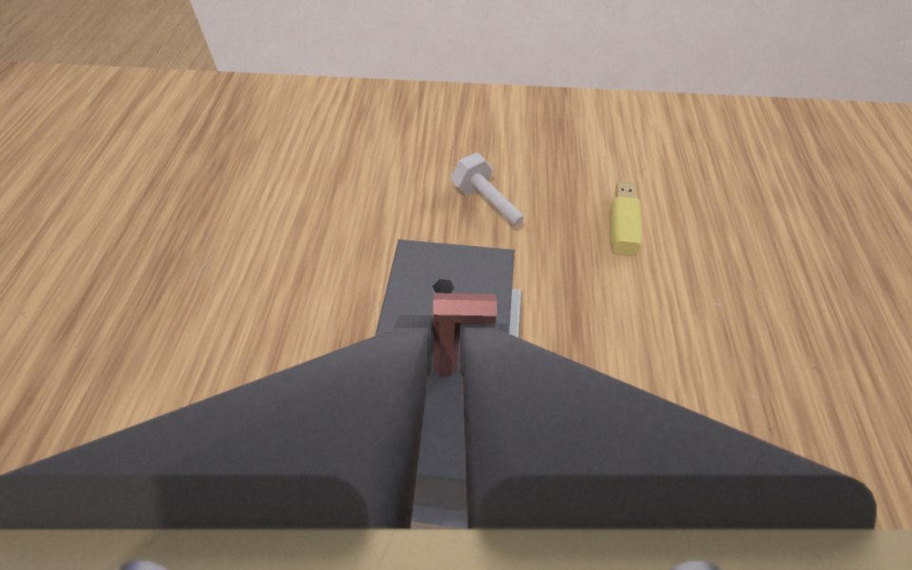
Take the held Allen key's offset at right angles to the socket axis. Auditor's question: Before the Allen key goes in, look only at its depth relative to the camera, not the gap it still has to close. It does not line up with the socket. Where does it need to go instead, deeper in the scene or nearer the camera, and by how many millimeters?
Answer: Deeper in the scene, 27.5 mm

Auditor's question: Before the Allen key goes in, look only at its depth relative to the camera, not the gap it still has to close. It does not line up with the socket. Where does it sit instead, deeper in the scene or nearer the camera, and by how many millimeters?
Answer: Nearer the camera, 27.5 mm

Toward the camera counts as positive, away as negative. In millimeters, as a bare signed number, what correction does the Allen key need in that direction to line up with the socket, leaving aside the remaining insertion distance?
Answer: -27.5

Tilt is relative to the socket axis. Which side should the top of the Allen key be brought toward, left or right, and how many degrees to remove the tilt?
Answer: Left, 2°

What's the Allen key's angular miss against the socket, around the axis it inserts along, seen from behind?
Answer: 7 degrees counterclockwise

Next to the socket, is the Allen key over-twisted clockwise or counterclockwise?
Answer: counterclockwise

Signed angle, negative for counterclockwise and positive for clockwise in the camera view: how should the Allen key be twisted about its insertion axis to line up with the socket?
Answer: 7°
